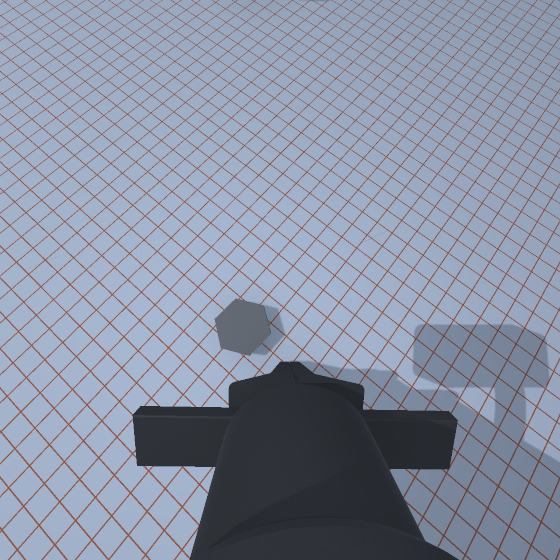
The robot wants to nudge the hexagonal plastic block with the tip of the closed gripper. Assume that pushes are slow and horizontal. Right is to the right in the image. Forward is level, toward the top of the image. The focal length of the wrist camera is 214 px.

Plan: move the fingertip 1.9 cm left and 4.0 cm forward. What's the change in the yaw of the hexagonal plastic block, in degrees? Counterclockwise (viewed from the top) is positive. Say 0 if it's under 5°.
40

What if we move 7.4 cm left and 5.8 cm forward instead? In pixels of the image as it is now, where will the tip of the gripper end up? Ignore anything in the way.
(182, 284)
